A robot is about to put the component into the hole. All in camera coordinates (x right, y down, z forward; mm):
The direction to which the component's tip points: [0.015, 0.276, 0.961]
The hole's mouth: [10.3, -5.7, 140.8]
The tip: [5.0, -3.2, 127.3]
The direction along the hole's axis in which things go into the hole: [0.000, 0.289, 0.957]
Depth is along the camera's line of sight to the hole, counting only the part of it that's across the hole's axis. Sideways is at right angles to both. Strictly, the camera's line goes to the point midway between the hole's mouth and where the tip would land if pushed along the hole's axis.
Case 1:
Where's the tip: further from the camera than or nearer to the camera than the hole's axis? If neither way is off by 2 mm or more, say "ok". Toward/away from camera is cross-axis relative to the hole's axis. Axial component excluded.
nearer

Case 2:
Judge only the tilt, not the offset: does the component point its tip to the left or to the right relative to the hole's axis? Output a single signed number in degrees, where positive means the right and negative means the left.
1

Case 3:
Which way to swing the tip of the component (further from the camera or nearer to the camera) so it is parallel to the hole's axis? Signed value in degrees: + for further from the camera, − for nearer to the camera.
-1

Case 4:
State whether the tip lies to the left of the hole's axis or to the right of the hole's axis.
left
